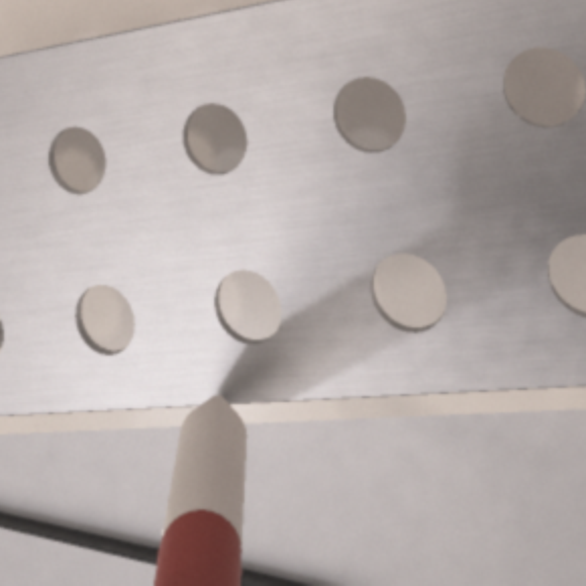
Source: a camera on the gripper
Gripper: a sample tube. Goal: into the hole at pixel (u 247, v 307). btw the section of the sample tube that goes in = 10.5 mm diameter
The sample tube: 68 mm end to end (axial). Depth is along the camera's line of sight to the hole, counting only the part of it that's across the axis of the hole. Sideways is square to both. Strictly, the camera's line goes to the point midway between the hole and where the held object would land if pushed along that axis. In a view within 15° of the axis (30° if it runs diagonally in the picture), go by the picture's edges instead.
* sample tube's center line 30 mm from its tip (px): (203, 531)
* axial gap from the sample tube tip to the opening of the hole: 1 mm
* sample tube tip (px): (217, 402)
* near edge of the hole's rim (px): (268, 281)
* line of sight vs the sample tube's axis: 29 degrees
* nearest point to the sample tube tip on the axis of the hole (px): (244, 310)
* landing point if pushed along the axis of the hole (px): (219, 399)
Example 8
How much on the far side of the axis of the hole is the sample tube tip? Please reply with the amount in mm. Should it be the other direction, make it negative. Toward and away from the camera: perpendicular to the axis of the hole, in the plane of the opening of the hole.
+15
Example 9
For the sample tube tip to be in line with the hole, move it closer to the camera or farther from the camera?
closer
